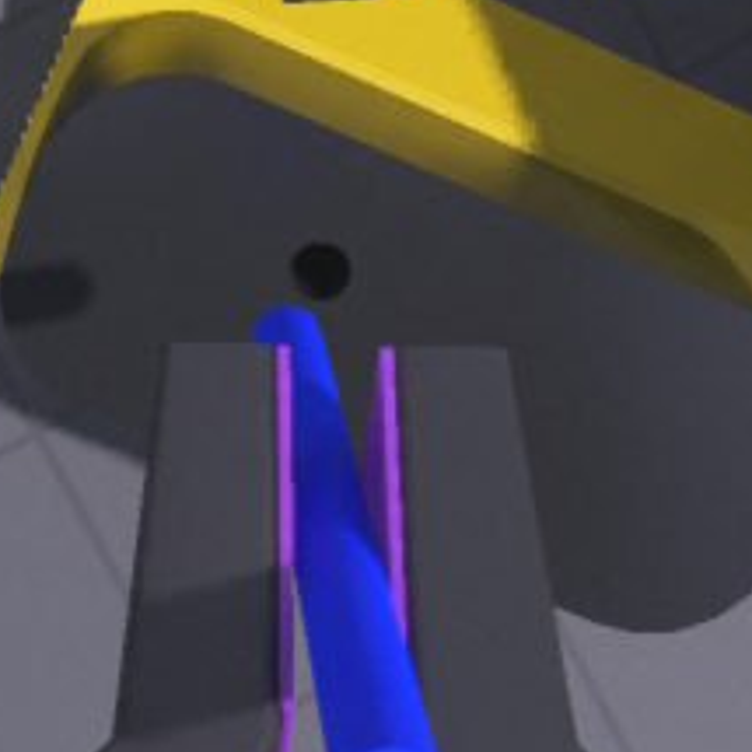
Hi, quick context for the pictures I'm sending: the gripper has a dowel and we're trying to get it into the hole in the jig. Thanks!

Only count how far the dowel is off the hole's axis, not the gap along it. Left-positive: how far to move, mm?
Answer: -3 mm

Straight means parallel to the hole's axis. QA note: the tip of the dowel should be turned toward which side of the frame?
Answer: Right

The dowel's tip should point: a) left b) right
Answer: b

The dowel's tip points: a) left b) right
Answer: a

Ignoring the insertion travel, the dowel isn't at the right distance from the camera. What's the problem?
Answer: It's too close to the camera.

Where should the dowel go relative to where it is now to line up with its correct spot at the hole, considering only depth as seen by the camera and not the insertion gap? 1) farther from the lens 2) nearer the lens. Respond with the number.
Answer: 1

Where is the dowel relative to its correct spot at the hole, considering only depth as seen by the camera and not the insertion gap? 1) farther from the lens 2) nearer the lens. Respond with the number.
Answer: 2
